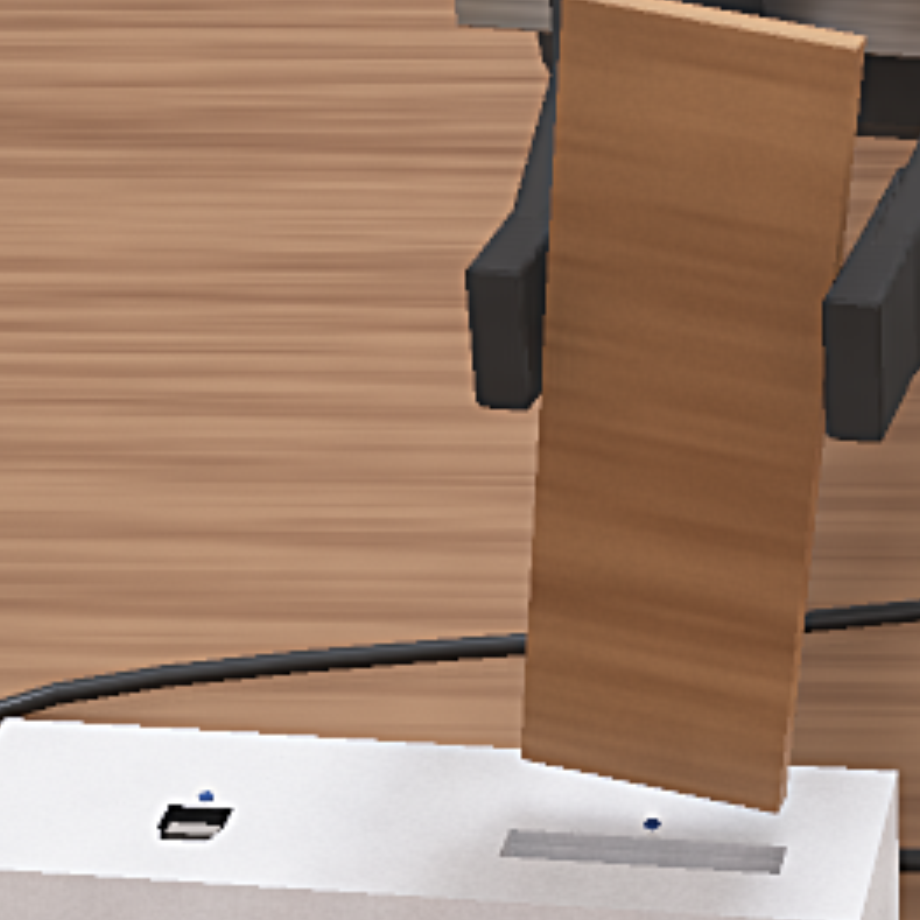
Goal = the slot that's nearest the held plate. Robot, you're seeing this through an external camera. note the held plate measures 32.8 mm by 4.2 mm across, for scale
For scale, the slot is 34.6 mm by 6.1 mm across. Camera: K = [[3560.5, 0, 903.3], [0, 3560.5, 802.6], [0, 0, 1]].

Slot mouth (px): [643, 851]
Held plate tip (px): [653, 779]
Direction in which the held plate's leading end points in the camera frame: [-0.11, 0.83, 0.55]

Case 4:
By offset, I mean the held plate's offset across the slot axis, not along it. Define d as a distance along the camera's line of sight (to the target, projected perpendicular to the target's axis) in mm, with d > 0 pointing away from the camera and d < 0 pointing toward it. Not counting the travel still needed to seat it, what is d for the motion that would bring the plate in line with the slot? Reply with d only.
-7
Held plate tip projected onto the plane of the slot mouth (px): [655, 819]
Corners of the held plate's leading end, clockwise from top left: [530, 743], [786, 797], [777, 815], [520, 760]

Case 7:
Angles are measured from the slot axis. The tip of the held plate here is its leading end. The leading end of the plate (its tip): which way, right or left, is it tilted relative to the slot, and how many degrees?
Left, 7°

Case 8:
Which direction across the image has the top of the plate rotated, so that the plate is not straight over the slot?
Right
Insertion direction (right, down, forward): [0.01, 0.84, 0.54]

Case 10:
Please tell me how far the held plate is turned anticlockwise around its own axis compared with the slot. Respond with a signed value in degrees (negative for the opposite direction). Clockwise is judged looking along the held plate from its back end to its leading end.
-5

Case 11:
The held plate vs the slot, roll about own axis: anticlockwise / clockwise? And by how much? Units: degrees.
Clockwise, 5°

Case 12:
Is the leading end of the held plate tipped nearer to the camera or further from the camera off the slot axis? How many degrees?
Further, 1°
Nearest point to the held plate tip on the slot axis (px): [640, 811]
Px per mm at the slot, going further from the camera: 4.5
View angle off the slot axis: 57°
